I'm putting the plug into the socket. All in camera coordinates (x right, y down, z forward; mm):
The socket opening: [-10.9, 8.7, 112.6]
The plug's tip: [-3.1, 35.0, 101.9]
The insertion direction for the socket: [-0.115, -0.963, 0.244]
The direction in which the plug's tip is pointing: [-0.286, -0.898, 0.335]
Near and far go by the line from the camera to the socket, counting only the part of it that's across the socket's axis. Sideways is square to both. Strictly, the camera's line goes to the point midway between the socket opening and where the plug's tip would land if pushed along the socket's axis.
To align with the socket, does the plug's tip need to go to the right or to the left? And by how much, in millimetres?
4.3 mm left
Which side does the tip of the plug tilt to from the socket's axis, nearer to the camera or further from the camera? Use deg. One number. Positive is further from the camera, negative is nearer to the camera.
7
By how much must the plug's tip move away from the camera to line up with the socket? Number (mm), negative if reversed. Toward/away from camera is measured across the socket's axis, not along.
4.2
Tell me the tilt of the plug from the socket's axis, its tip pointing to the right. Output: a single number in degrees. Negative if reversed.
-10
